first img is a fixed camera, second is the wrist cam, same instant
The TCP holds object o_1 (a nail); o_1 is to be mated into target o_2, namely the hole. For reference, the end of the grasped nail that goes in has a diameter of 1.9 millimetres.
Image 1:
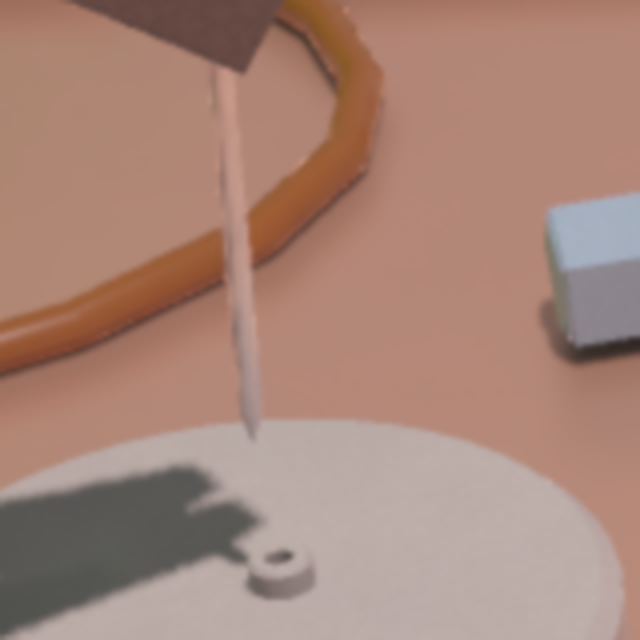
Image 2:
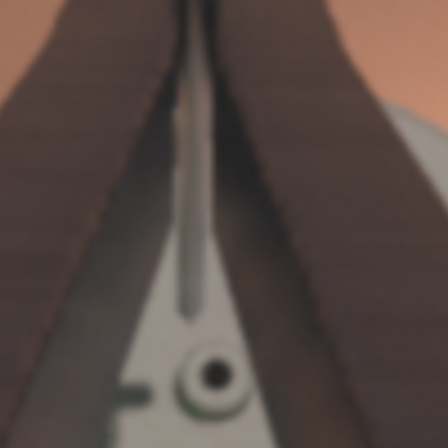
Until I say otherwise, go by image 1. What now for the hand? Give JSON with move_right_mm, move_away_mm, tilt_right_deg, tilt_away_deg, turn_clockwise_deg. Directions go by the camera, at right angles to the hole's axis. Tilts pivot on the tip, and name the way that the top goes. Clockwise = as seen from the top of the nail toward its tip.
{"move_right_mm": 0.4, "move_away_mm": -1.7, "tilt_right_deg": -4, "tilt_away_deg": 0, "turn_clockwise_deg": 0}
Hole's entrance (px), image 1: (278, 556)
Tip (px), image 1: (253, 441)
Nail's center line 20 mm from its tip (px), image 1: (233, 219)
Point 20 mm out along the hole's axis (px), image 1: (242, 341)
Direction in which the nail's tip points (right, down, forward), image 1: [-0.03, 0.82, 0.57]
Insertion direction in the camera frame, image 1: [0.04, 0.81, 0.59]
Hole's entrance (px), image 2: (216, 374)
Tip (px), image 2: (189, 322)
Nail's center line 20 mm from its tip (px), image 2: (192, 195)
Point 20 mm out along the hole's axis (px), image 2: (212, 275)
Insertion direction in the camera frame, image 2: [0.04, 0.57, 0.82]
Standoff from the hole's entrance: 10 mm
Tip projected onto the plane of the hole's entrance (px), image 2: (192, 369)
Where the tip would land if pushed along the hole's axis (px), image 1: (271, 546)
